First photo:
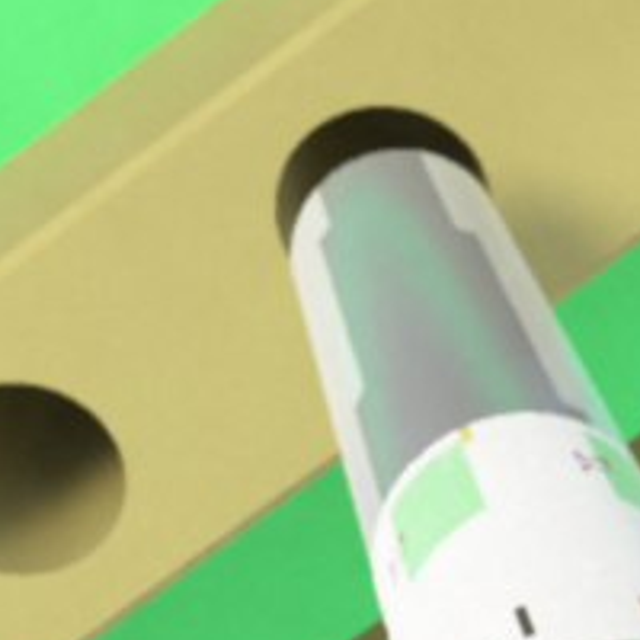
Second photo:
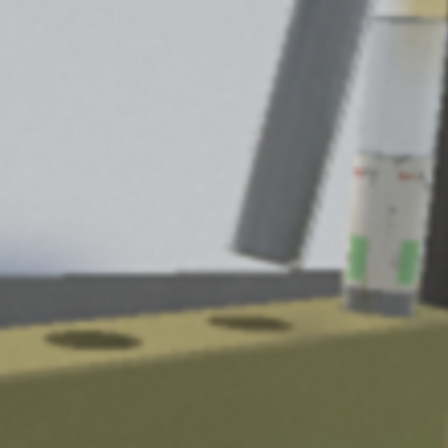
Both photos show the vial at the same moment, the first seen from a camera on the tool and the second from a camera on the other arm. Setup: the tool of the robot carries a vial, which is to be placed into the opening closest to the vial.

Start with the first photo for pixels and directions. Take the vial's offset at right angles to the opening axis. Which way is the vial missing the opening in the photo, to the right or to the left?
It's missing it to the right.
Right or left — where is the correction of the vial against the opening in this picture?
Left
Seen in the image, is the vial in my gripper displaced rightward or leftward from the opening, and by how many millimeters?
Rightward, 1.6 mm
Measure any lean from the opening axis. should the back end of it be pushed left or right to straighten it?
left
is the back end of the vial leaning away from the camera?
no
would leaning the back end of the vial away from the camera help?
yes
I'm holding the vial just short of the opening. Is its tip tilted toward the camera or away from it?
Away from the camera.
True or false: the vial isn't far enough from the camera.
True
